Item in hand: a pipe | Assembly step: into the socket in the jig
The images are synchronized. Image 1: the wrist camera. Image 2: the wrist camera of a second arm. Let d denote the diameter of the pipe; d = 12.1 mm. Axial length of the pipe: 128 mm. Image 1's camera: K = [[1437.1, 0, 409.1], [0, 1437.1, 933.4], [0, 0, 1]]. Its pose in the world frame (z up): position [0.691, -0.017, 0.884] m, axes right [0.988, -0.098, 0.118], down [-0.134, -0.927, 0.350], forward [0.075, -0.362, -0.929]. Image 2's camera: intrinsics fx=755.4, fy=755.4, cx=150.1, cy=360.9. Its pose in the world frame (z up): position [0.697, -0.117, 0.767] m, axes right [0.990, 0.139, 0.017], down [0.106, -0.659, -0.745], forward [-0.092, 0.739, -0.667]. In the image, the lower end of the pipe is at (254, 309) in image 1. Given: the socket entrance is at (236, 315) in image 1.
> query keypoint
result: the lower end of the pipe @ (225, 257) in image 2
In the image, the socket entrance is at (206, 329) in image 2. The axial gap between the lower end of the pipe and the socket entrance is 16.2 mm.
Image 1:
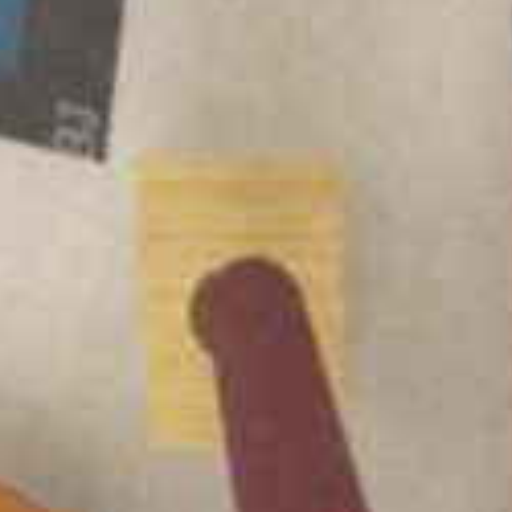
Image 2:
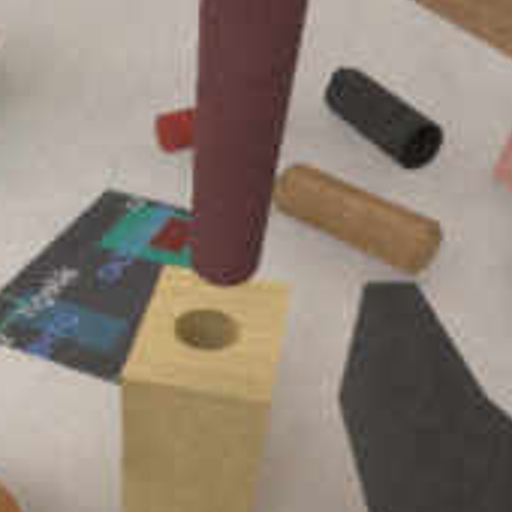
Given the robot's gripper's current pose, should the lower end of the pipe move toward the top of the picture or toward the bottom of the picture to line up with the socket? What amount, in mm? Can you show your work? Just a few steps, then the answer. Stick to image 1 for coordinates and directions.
Tip at (254, 309), socket at (236, 315)
Gap along the axis ≈ 16.2 mm
Pushed straight in, it lands at (252, 315)
Its miss has a component of 0.3 px toward the bottom of the picture
Scale that way ≈ 8.34 px/mm
Offset = 0.3 / 8.34 = 0.0 mm
Answer: 0.0 mm
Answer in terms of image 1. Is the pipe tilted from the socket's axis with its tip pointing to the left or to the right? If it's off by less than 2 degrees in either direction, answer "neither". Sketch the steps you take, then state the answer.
Tip at (254, 309)
50 mm back along its center line: (295, 488)
If it were straight, that would be at (265, 278)
The difference has a component of 25.7 px to the right
At about 11.0 px/mm, that's 25.7 / 11.0 = 2.3 mm
Its top leans asin(2.3 / 50) = 3° that way, so its tip points to the left
Answer: Left
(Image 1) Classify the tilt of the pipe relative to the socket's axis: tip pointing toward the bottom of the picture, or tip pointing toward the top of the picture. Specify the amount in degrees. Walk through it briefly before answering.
Tip at (254, 309)
50 mm back along its center line: (295, 488)
If it were straight, that would be at (265, 278)
The difference has a component of 209.7 px toward the bottom of the picture
At about 11.74 px/mm, that's 209.7 / 11.74 = 17.9 mm
Its top leans asin(17.9 / 50) = 21° that way, so its tip points toward the top of the picture
Answer: Up, 21 degrees
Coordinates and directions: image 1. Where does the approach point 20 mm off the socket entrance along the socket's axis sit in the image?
(237, 307)
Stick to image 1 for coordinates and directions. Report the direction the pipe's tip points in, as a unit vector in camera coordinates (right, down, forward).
[-0.16, -0.66, 0.74]
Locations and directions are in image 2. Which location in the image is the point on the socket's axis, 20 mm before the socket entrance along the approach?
(214, 236)
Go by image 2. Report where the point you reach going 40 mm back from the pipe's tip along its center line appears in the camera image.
(245, 69)
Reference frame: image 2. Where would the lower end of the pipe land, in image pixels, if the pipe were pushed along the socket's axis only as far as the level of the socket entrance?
(217, 330)
